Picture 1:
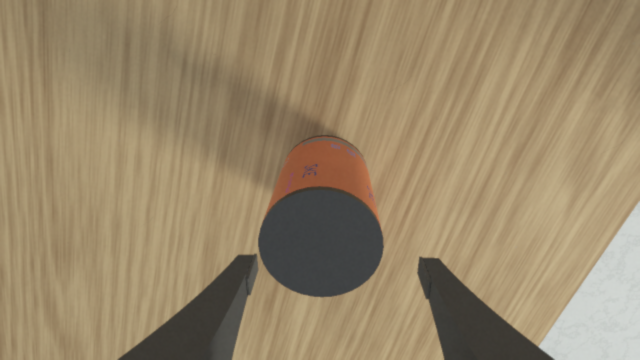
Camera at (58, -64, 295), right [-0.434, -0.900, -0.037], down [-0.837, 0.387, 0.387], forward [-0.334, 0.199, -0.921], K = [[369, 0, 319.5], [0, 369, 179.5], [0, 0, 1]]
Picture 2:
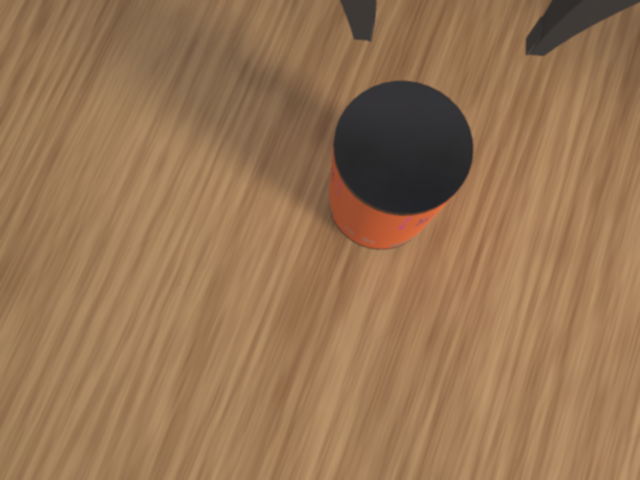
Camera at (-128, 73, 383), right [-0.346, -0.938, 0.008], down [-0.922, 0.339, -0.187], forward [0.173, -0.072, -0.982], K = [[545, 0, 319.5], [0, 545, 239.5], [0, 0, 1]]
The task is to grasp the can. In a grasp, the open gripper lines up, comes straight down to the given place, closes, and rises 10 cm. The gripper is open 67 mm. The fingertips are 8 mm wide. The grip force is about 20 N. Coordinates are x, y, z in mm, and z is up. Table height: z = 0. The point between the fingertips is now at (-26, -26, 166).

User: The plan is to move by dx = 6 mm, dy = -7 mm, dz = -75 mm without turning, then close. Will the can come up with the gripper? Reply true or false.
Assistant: false

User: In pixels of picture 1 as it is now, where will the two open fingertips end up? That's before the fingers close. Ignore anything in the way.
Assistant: (287, 176) and (400, 177)

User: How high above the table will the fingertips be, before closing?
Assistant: 90 mm
